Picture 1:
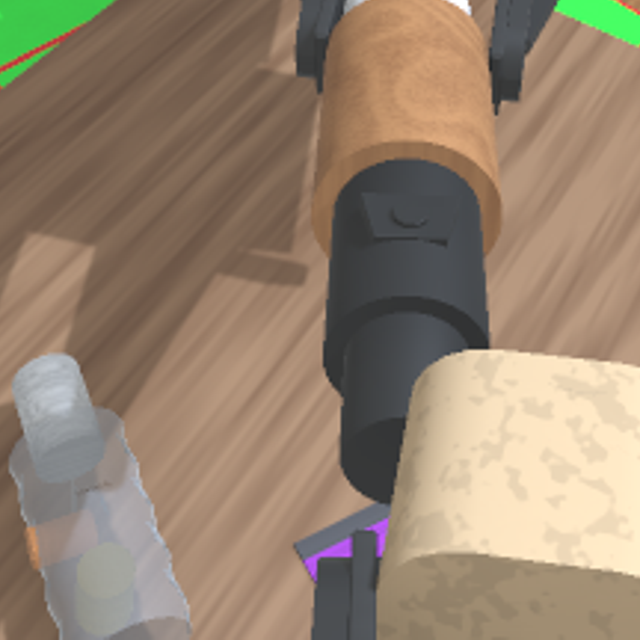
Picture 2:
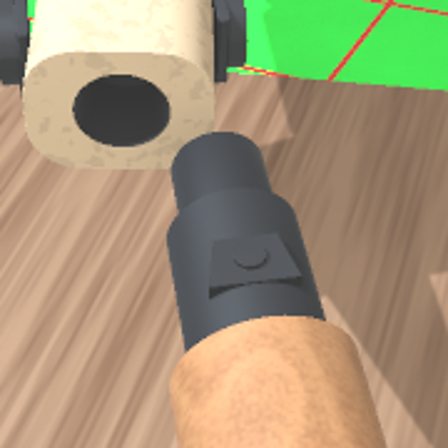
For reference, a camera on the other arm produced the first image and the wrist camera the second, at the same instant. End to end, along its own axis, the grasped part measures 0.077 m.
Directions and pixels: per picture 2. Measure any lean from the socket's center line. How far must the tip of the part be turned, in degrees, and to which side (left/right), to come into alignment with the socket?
8 degrees, right
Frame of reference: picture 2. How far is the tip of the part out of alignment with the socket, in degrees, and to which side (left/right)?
8 degrees, left
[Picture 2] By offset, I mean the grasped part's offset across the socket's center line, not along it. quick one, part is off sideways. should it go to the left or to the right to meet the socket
to the left
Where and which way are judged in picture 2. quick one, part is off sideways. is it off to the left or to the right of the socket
to the right
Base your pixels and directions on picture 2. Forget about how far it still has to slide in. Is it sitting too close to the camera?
No
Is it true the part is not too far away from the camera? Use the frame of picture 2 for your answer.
No
